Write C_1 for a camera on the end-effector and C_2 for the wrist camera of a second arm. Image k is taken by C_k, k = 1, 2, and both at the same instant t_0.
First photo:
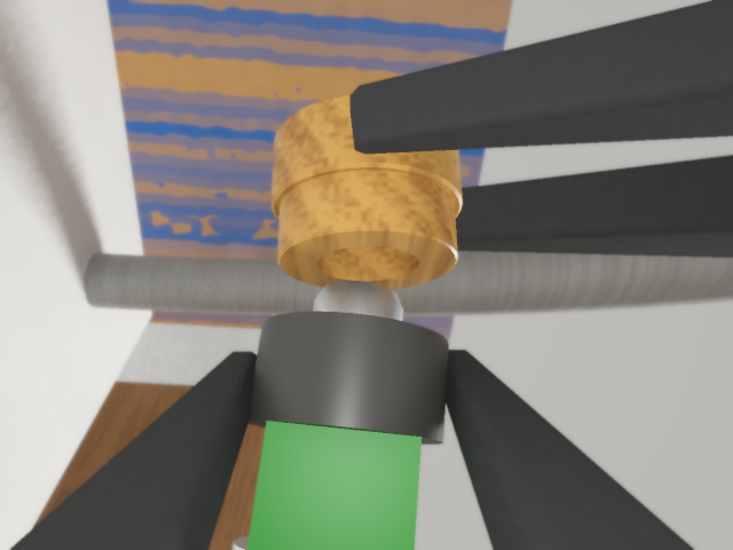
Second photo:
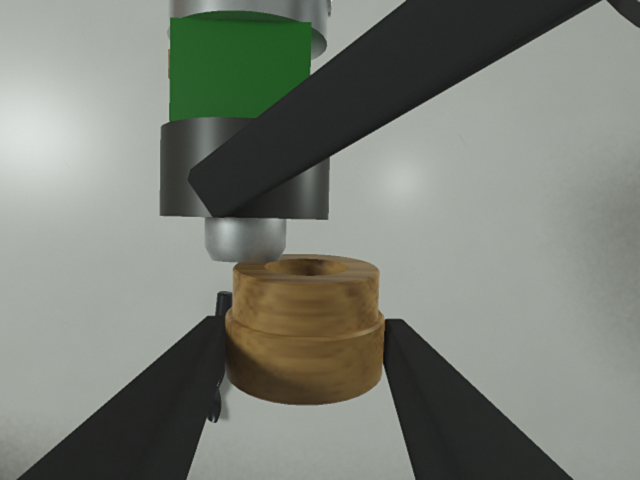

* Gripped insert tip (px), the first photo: (360, 292)
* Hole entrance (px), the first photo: (367, 265)
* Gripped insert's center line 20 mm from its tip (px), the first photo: (349, 392)
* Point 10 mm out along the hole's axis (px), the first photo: (368, 319)
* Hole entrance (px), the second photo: (306, 266)
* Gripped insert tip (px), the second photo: (245, 259)
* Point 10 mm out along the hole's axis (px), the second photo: (307, 221)
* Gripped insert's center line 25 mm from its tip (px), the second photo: (247, 146)
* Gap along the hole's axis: 1.0 mm
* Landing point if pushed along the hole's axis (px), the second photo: (245, 264)
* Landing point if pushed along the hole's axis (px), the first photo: (360, 287)
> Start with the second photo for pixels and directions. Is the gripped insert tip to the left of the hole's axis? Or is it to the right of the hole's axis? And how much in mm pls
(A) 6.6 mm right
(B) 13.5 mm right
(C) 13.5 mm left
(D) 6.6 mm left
C
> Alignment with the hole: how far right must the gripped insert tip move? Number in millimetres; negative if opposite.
13.5
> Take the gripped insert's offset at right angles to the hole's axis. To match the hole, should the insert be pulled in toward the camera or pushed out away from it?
Pulled in
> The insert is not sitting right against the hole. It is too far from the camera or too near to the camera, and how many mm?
Too far from the camera, by 2.0 mm.
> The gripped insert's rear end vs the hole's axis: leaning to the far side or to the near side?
Far side
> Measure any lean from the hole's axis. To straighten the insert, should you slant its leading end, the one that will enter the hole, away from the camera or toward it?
away
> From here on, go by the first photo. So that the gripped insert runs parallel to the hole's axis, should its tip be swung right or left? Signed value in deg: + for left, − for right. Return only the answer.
6
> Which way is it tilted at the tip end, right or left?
right
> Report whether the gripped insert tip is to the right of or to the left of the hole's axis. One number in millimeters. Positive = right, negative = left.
-1.5
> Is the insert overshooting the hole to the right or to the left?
left
